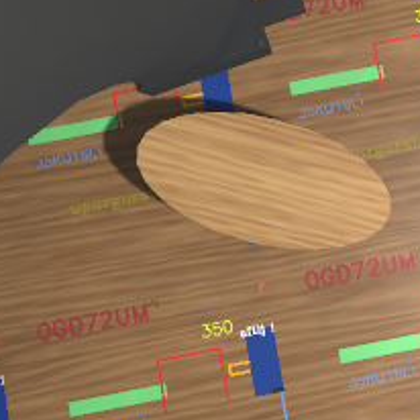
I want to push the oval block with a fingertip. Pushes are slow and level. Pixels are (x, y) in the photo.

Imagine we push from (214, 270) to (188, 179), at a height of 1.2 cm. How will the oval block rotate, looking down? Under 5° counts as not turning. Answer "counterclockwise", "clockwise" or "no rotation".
clockwise
